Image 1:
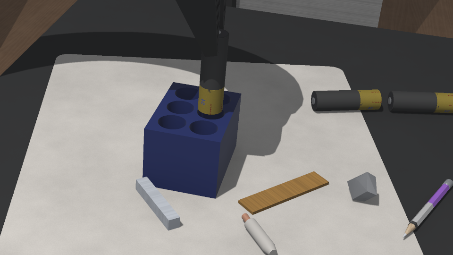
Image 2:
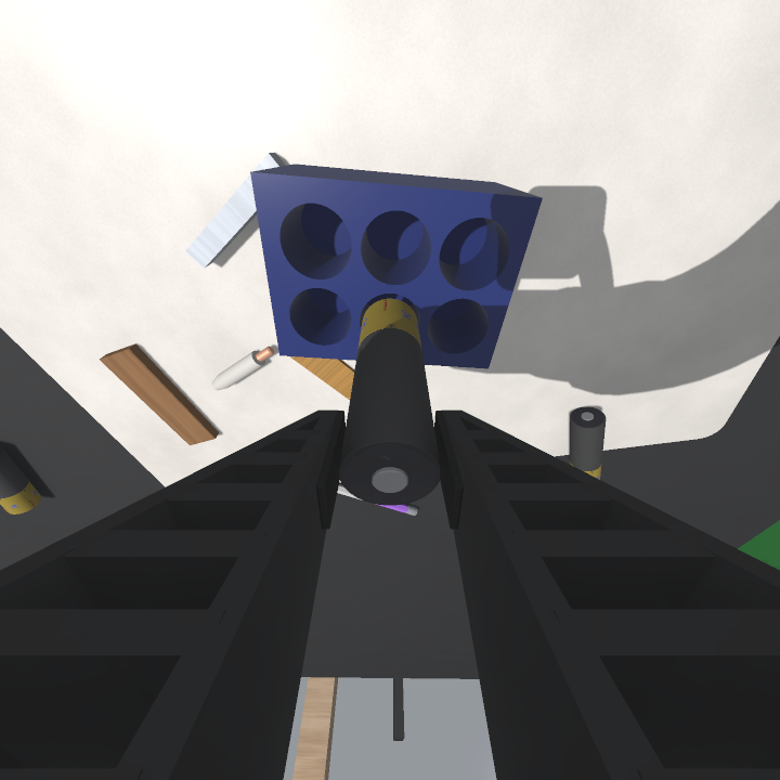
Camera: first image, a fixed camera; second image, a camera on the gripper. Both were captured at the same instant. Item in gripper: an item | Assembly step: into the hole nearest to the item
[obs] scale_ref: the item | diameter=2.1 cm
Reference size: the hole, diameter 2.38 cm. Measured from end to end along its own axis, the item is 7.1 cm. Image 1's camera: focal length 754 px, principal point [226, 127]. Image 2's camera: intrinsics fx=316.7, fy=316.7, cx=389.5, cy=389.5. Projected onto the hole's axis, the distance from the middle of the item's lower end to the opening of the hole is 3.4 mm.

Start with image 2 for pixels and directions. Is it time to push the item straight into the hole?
Yes. It's lined up and straight, so guide it straight in.
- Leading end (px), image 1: [210, 108]
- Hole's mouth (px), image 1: [210, 112]
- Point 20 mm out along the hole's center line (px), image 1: [212, 91]
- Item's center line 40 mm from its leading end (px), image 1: [213, 66]
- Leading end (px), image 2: [390, 324]
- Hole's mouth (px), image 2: [390, 323]
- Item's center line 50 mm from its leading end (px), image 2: [390, 412]
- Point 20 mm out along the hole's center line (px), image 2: [390, 349]
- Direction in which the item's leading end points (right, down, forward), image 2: [0.00, -0.61, 0.79]
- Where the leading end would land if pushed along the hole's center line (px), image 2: [390, 320]
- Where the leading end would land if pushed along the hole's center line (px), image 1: [209, 112]
